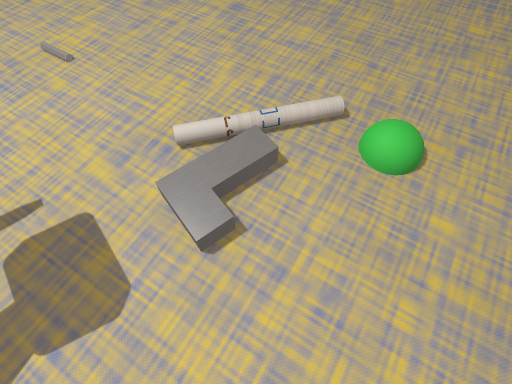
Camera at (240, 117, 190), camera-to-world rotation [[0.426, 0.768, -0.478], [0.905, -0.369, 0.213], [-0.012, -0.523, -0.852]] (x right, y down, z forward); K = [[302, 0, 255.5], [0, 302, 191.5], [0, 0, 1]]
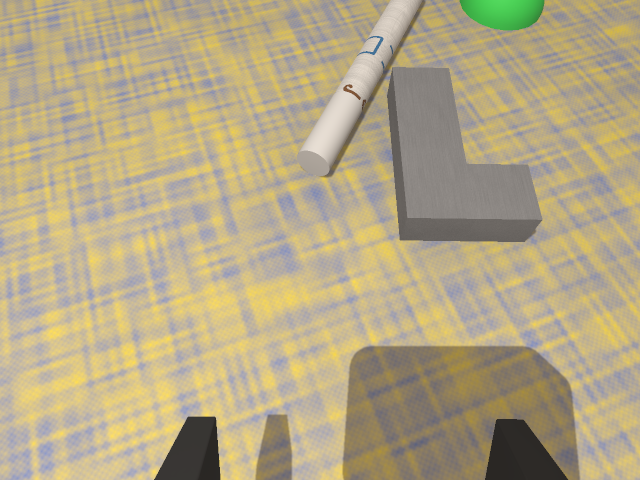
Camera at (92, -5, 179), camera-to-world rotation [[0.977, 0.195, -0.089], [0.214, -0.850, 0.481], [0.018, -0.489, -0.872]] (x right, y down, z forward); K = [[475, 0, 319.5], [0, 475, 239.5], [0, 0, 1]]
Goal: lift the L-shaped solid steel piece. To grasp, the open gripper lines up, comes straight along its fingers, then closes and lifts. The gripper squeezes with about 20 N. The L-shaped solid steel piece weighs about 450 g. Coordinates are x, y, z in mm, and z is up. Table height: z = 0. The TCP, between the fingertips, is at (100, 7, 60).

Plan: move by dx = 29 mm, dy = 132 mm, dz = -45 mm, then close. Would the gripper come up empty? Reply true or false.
false

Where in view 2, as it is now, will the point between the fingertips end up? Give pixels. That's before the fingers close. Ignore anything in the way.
(465, 159)

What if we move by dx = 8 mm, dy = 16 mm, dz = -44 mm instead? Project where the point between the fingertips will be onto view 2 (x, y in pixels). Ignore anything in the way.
(376, 420)
